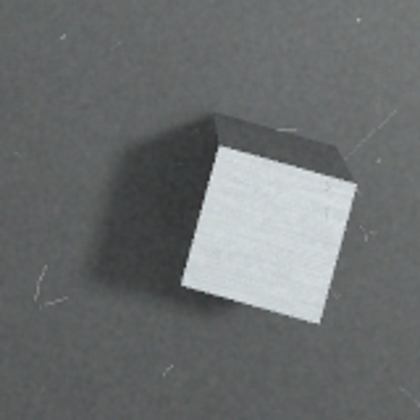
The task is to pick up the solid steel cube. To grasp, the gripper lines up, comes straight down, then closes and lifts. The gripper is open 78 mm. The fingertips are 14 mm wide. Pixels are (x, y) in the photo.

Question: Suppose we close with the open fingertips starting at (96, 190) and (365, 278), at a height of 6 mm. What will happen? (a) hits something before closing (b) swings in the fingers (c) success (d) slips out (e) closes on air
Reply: c
